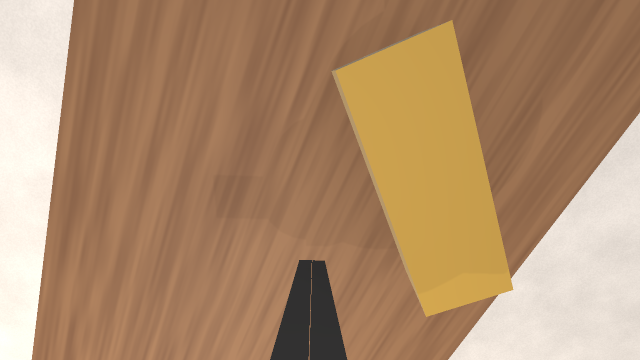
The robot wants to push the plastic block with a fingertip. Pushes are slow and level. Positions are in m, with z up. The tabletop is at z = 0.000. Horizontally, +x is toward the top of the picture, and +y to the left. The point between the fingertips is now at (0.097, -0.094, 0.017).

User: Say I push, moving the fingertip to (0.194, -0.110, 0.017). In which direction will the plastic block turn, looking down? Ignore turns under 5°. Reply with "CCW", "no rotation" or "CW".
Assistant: CW

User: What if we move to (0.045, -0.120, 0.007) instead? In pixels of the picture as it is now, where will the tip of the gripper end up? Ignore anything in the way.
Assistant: (361, 336)
